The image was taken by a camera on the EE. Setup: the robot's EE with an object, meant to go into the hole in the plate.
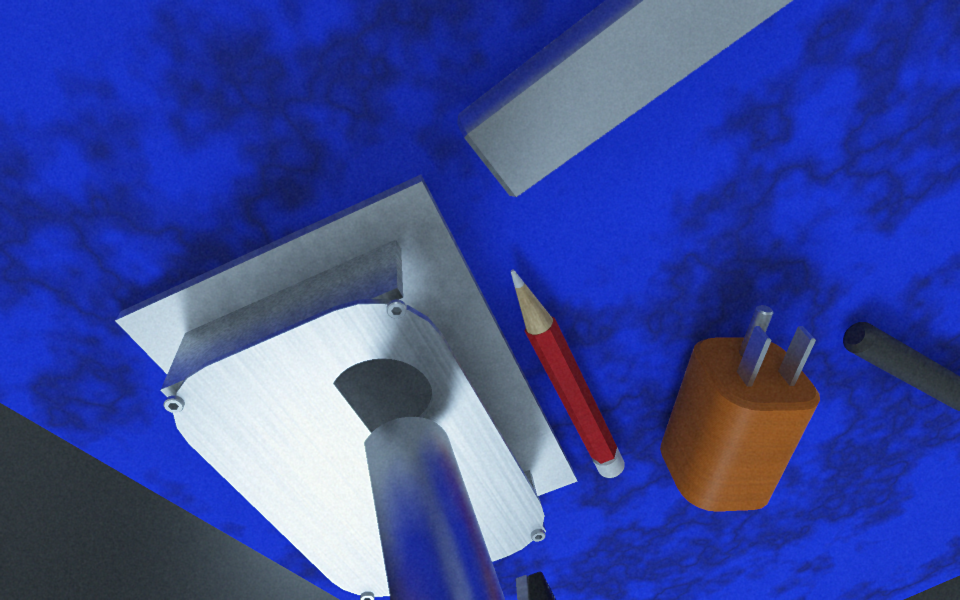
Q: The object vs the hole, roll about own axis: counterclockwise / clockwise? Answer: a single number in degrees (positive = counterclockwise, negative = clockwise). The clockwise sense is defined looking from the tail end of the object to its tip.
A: 0
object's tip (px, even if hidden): [404, 450]
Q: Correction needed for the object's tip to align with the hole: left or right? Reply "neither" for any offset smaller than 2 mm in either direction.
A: left
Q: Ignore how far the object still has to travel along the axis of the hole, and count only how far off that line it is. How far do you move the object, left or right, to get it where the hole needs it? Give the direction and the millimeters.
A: 5.4 mm left
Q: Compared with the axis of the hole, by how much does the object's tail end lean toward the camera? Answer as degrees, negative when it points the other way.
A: +6
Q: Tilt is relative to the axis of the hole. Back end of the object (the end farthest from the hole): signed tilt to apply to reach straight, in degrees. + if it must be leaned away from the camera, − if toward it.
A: 6°
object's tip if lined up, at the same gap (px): [381, 421]
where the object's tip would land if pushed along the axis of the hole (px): [403, 427]
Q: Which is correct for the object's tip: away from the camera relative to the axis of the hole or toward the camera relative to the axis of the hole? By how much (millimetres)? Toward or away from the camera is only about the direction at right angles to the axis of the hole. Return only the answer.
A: away, 10.2 mm
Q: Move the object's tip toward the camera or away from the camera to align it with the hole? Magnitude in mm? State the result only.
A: toward, 10.2 mm
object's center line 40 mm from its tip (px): [438, 587]
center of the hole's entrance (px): [381, 398]
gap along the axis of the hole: 7.9 mm
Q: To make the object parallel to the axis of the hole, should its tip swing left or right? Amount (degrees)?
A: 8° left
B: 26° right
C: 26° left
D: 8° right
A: D
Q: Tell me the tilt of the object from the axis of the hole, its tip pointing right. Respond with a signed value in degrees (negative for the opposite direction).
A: -8
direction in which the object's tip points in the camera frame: [-0.25, -0.46, 0.85]
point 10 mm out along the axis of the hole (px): [381, 428]
